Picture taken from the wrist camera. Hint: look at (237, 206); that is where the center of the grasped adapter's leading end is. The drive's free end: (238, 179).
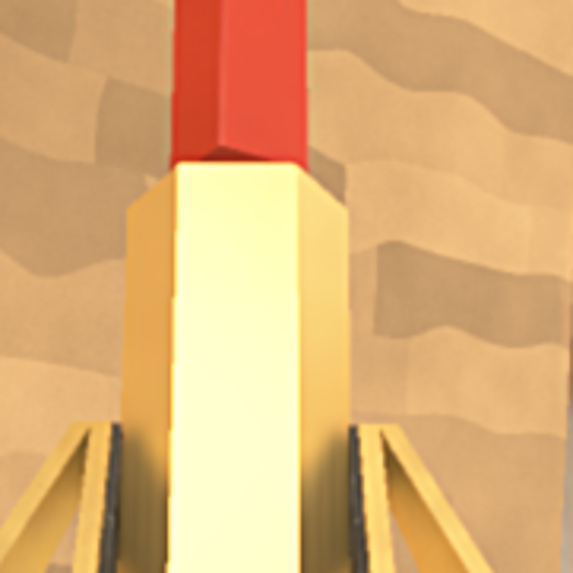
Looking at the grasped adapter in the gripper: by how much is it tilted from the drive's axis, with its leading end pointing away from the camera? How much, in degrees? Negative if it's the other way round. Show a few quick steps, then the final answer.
If it were straight, the grasped adapter would be seen about 64° from end-on
It's seen about 64° from end-on
Its rear end leans 64 - 64 = 0°
Answer: 0

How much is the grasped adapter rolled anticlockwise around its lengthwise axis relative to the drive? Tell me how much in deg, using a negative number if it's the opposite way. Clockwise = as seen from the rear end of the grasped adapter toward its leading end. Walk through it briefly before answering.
Across its leading end, its midline runs from (134, 205) to (340, 207)
Matched to the drive, that would run from (146, 181) to (323, 230)
So it's rolled about 31° anticlockwise
Answer: +31

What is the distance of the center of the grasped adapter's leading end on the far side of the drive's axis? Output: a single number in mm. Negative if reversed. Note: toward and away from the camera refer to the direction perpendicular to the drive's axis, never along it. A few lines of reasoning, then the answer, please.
Leading end at (237, 206), drive at (238, 179)
Gap along the axis ≈ 4.5 mm
Pushed straight on, it lands at (238, 159)
Its miss has a component of 19.7 px nearer to the camera
Scale that way ≈ 5.23 px/mm
Offset = 19.7 / 5.23 = 3.8 mm
Answer: -3.8
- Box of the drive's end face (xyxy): [166, 144, 311, 211]
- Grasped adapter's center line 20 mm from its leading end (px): (235, 425)
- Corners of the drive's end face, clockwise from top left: (166, 186), (219, 144), (311, 171), (255, 211)
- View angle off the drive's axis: 63°
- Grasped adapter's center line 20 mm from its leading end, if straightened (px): (235, 425)
